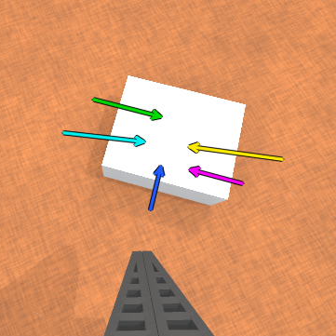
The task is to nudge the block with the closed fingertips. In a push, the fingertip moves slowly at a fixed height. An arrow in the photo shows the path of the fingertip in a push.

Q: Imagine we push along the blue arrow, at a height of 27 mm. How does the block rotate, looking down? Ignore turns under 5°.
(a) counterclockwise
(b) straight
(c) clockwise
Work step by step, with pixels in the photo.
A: The push goes from (150, 209) to (160, 167).
In the photo, it goes mostly up.
The center of mass is at (170, 142). Projected to the push's height, it's at (172, 138).
The push's line passes through the center of mass.
Pushing up, through the center of mass, slides it with almost no turn.
Answer: b
